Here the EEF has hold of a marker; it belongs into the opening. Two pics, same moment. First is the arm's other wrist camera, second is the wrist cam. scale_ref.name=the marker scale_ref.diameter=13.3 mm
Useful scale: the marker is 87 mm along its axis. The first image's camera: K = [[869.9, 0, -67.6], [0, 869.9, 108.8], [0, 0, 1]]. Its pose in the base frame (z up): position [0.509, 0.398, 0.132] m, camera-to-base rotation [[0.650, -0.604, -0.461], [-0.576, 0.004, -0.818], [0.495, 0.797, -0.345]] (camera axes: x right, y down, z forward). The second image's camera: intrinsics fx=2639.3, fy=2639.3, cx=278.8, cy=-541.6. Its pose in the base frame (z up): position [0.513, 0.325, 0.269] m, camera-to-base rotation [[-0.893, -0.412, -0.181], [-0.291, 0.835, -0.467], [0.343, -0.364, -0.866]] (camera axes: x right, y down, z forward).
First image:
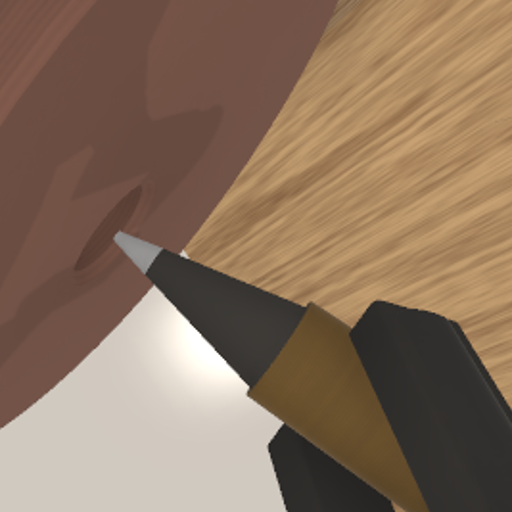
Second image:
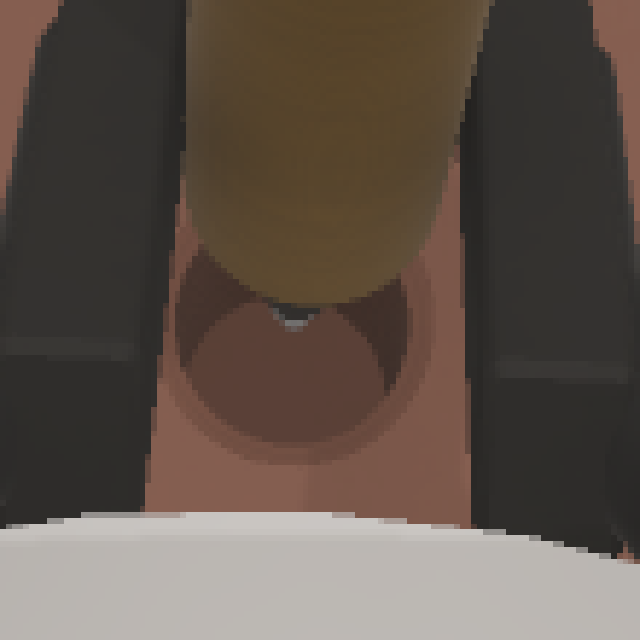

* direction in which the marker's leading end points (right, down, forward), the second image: [-0.04, 0.59, 0.81]
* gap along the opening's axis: 0.2 mm
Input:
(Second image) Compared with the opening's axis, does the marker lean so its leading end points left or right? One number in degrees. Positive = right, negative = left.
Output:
-1
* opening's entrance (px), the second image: [292, 316]
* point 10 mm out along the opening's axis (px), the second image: [296, 280]
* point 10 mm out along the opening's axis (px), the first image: [180, 284]
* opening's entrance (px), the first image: [115, 233]
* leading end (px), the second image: [292, 317]
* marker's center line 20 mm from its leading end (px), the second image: [309, 194]
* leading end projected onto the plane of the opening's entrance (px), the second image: [292, 318]
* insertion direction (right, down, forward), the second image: [-0.01, 0.48, 0.88]
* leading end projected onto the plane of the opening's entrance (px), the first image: [114, 234]
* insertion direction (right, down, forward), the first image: [-0.69, -0.54, 0.48]
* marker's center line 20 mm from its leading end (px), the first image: [259, 334]
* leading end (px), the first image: [116, 235]
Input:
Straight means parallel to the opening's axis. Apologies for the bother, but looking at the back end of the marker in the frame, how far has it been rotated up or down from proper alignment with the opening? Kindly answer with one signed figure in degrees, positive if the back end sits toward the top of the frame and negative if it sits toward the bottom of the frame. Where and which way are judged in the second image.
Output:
+7°
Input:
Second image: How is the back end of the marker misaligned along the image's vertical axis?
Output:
Tilted up
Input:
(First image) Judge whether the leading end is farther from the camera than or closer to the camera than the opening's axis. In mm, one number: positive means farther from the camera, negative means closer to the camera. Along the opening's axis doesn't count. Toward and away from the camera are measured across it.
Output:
-0.1
